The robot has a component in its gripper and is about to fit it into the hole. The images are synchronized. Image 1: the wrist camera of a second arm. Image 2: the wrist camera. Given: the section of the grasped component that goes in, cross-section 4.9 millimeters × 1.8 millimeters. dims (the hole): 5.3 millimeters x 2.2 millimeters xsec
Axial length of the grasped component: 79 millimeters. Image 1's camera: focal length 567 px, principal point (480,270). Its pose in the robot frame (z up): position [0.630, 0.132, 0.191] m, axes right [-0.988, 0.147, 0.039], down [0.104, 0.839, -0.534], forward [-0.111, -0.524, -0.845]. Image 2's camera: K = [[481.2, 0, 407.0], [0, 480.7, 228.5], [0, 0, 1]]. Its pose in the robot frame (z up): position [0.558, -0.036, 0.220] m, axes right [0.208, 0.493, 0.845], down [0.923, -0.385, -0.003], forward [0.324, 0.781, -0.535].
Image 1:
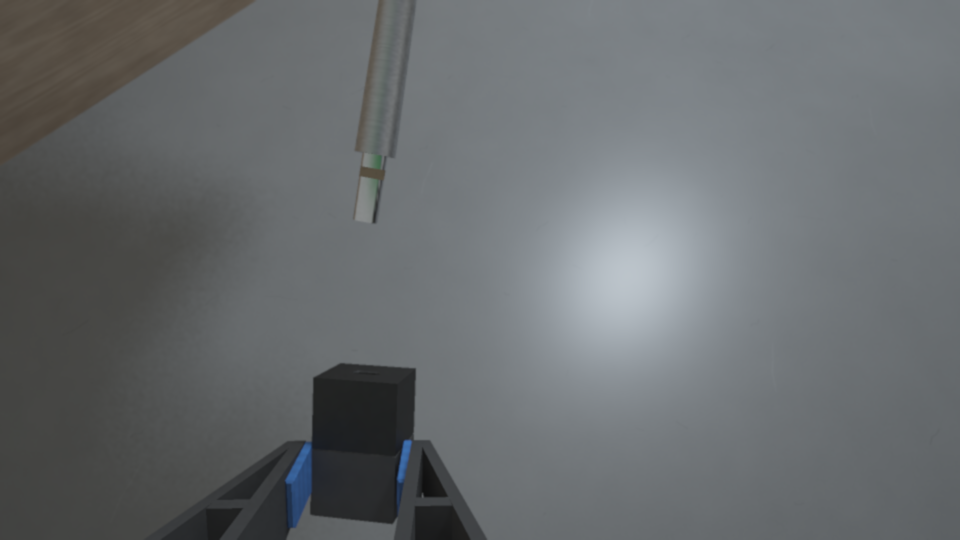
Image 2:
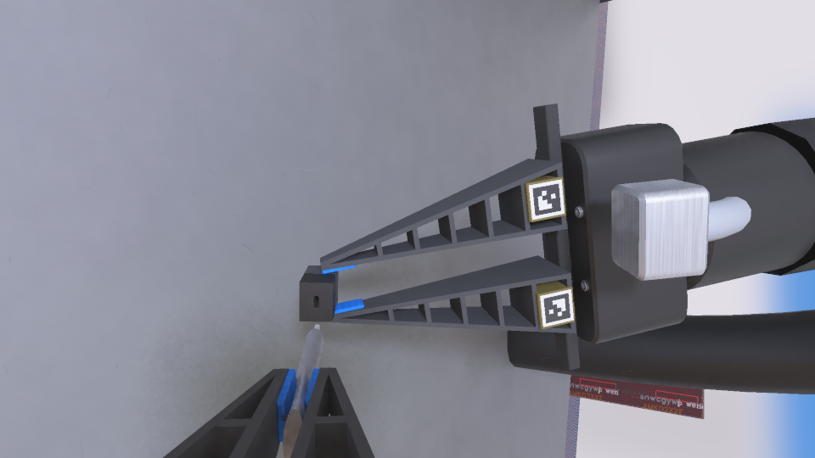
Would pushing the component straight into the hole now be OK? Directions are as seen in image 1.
Not yet. Tilt the component's rear end 7° left and 6° to the far side, pivoting on its leading end. Roll it 4° counterclockwise, as seen from its rear end. Shift the component 1 mm right and 4 mm to the far side. Then guide it straight in.
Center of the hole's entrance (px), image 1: (367,372)
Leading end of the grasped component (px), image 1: (365,221)
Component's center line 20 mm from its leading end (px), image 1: (380,115)
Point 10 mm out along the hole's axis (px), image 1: (368,323)
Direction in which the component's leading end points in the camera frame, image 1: [-0.17, 0.98, 0.13]
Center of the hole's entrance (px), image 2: (316,302)
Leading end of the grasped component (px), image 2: (316,331)
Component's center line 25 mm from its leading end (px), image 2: (312,352)
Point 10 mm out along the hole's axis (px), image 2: (312,311)
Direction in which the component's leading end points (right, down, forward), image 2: [-0.13, -0.04, 0.99]
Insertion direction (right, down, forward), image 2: [-0.06, -0.18, 0.98]
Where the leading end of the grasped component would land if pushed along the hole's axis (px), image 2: (325,302)
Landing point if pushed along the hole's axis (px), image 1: (360,377)
